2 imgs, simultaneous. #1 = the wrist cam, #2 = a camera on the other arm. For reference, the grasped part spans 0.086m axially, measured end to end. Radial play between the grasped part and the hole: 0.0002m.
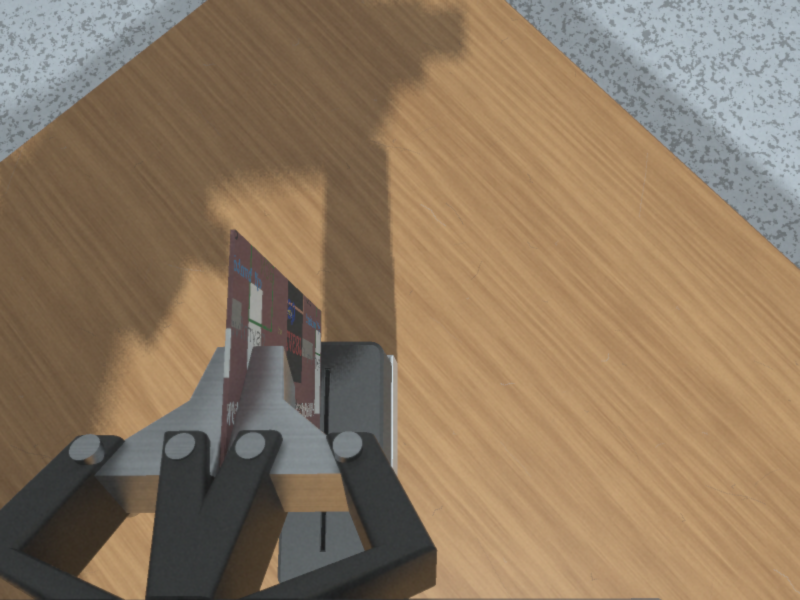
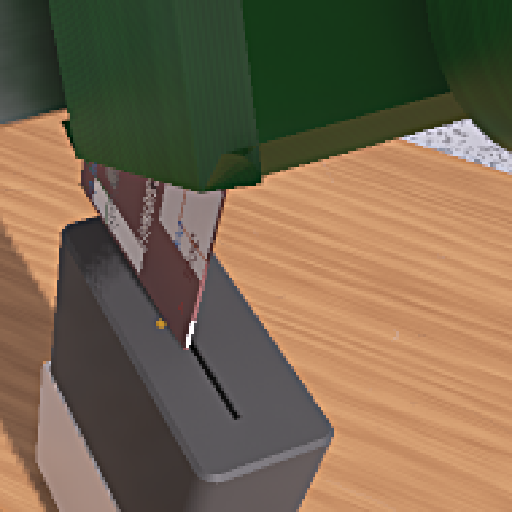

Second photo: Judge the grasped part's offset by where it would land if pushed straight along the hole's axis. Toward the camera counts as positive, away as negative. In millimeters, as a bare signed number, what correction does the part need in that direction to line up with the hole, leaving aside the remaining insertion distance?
14.1
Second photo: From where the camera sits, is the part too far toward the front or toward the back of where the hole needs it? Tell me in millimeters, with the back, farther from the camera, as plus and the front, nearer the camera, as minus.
+14.1 mm
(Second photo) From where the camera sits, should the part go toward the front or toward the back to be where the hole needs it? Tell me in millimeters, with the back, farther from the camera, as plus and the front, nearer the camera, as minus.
-14.1 mm
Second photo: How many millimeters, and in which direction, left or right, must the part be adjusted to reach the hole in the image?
12.5 mm, right
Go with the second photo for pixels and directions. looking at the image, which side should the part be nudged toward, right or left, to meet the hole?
right
